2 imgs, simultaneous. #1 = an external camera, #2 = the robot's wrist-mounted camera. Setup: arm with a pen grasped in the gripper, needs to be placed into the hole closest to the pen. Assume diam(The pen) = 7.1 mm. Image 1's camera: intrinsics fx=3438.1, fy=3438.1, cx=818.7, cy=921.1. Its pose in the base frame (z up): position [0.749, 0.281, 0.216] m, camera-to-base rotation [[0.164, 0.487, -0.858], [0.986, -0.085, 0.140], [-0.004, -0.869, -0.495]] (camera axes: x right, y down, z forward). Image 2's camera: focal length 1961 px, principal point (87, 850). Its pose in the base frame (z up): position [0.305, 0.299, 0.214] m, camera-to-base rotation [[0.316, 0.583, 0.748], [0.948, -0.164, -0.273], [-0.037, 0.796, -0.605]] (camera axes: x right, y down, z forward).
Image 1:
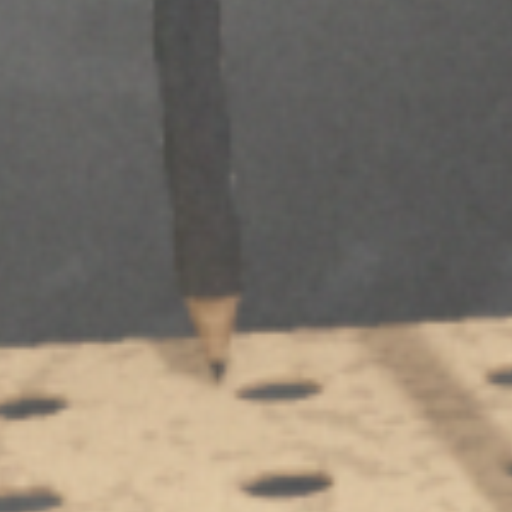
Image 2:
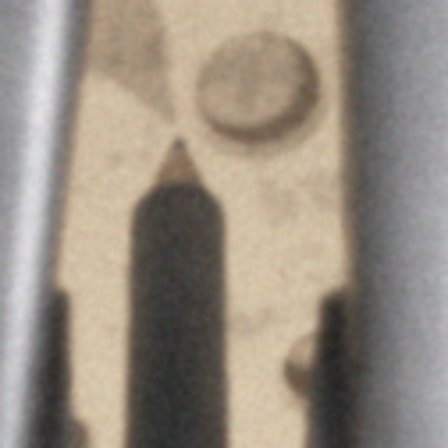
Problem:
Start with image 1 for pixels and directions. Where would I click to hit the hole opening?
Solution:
(278, 384)
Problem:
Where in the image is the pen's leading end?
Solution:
(219, 381)
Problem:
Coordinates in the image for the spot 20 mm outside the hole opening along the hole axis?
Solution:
(263, 208)
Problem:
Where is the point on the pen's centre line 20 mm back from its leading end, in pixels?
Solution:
(202, 204)
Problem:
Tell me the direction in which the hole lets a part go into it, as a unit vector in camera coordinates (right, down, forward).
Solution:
[0.00, 0.87, 0.49]
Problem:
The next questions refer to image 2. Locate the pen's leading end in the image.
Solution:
(178, 139)
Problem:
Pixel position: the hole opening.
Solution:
(257, 95)
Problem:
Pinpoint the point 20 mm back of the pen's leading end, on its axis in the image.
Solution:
(177, 305)
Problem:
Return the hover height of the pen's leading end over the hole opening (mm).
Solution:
1.2
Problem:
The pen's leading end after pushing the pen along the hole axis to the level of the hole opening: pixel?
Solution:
(178, 130)
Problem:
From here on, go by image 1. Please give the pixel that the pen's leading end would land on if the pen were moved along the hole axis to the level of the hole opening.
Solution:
(220, 391)
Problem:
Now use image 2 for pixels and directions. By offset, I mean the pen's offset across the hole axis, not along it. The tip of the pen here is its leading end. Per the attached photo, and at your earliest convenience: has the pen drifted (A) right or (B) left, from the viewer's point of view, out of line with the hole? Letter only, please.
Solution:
B
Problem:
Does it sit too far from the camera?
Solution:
Yes.
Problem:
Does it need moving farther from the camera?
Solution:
No.
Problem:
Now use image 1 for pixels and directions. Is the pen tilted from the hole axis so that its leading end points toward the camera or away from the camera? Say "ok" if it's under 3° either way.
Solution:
ok
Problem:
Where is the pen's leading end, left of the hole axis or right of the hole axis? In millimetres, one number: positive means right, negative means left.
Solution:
-6.4
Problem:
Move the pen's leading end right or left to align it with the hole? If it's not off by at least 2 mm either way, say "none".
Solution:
right
